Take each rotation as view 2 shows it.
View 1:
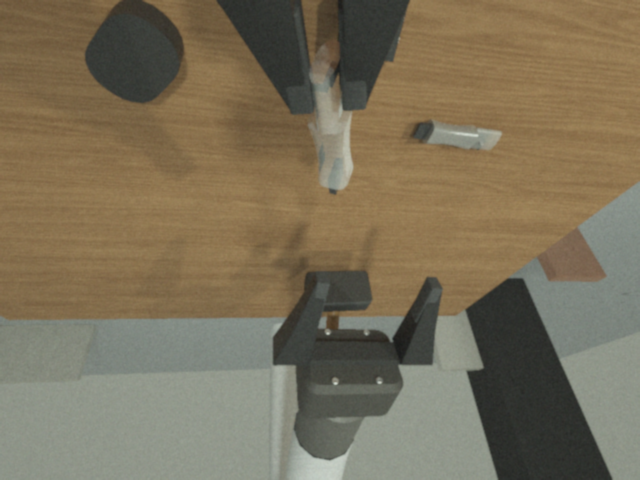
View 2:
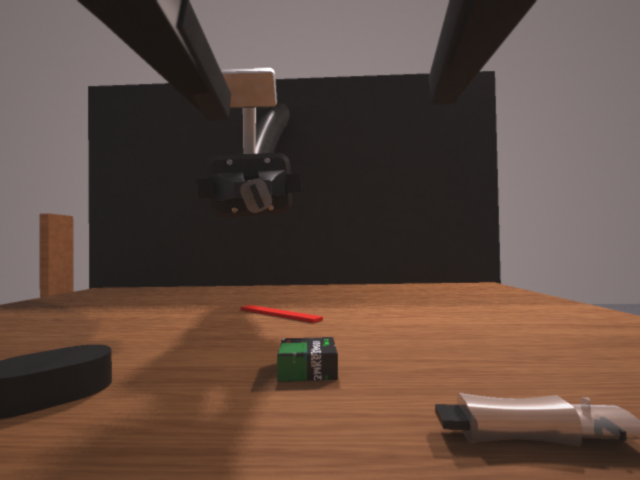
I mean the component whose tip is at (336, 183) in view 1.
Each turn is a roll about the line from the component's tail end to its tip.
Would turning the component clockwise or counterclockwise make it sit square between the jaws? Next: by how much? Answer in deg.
Clockwise, 18°
